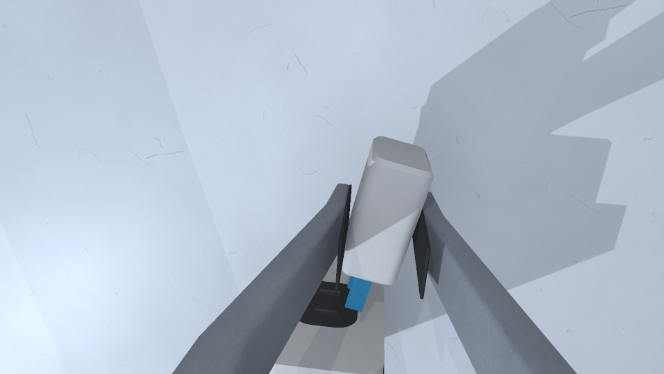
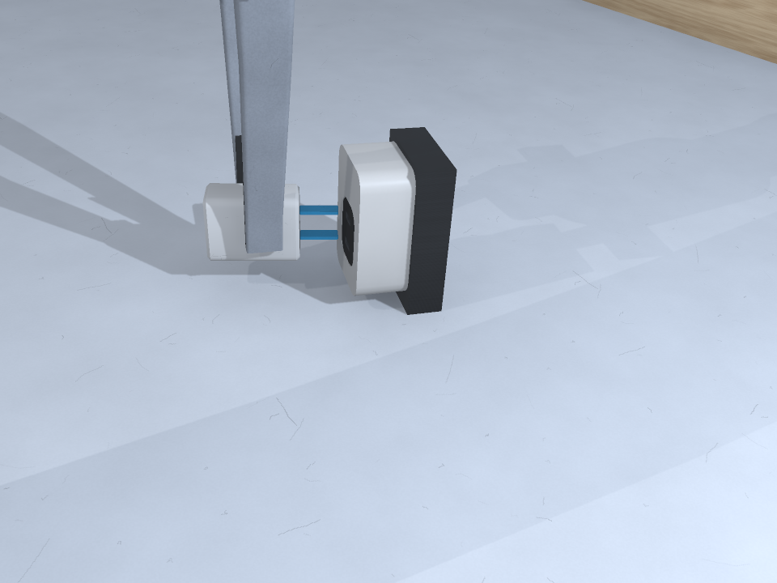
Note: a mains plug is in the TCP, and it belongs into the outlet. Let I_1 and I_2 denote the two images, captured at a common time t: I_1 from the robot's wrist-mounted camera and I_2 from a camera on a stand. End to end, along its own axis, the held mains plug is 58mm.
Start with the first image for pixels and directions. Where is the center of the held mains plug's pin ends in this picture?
(354, 299)
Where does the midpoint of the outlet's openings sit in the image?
(327, 302)
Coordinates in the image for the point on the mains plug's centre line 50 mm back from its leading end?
(395, 175)
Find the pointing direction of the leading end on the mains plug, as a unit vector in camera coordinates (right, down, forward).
[-0.25, 0.90, 0.35]
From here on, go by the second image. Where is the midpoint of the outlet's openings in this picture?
(347, 231)
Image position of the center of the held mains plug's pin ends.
(338, 222)
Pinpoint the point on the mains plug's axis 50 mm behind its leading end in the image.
(225, 222)
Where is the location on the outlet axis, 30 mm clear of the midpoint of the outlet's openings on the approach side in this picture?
(280, 237)
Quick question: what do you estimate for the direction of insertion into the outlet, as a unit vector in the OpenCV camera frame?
[0.96, -0.10, 0.25]
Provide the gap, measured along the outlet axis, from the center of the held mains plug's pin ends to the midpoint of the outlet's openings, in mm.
2 mm
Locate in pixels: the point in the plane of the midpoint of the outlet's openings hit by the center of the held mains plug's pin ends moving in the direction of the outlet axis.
(342, 222)
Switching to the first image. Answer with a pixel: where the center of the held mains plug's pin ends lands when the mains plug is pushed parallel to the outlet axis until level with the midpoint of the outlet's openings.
(353, 303)
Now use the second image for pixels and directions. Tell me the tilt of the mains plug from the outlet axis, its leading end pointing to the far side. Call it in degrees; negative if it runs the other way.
-10
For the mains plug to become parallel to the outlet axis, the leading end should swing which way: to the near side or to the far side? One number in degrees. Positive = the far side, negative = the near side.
10
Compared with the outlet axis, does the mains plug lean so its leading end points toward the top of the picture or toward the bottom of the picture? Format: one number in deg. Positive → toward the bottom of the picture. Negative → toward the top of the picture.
5
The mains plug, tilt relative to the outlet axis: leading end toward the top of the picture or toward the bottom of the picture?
down
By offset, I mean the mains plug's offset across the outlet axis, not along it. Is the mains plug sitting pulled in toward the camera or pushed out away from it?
Pushed out away from the camera, 9 mm.
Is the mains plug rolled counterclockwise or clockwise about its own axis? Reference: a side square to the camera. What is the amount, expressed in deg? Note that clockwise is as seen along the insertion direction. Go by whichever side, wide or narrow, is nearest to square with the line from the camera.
clockwise, 29°
